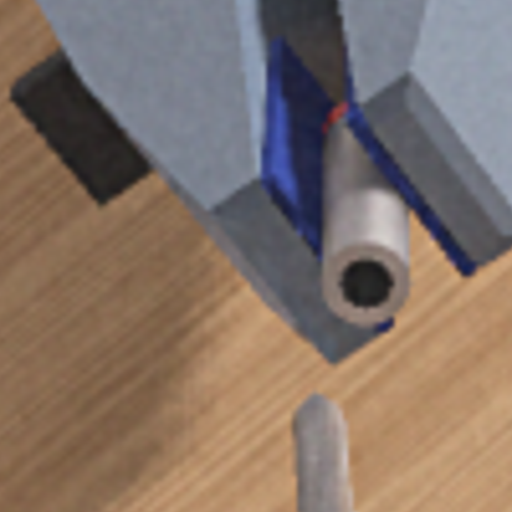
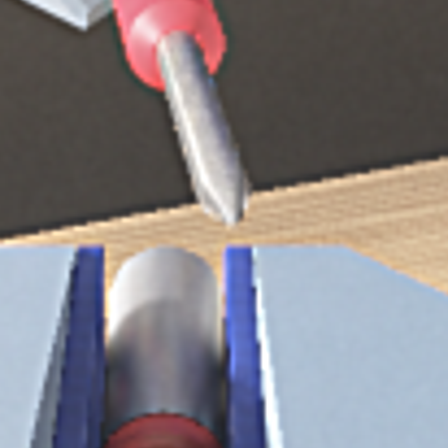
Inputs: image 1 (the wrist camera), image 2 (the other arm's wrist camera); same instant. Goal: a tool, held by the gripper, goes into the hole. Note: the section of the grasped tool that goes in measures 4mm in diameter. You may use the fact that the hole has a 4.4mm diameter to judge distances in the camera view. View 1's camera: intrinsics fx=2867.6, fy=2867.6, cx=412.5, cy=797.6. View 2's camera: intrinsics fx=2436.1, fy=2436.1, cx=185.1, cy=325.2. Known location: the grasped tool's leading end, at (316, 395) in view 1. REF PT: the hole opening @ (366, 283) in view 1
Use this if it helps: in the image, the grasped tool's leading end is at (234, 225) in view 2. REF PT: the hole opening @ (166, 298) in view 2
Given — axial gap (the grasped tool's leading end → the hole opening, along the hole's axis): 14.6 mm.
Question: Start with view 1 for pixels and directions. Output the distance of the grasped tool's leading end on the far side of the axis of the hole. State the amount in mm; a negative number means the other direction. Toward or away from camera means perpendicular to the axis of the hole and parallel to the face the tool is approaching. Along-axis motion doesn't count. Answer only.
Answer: 2.7
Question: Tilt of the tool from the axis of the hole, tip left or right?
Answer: left
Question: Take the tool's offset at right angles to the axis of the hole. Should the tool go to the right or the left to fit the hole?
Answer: It should go to the right.
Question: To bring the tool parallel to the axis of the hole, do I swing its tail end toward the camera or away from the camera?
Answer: away
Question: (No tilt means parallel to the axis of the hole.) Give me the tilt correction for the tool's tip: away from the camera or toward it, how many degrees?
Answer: Toward the camera, 7°
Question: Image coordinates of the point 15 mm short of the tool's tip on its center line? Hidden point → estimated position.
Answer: (322, 466)
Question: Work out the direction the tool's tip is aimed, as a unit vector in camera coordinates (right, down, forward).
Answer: [-0.06, -0.47, 0.88]
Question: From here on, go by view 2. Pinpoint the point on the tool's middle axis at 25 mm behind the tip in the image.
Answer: (195, 106)
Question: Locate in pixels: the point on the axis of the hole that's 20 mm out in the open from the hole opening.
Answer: (168, 205)
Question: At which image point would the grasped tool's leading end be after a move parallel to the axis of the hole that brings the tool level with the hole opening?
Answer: (238, 295)
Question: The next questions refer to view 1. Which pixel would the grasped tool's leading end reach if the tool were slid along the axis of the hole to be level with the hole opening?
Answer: (317, 313)
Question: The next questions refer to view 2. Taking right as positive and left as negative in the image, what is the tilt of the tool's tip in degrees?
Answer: 6°
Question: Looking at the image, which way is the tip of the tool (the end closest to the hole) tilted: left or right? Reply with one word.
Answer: right
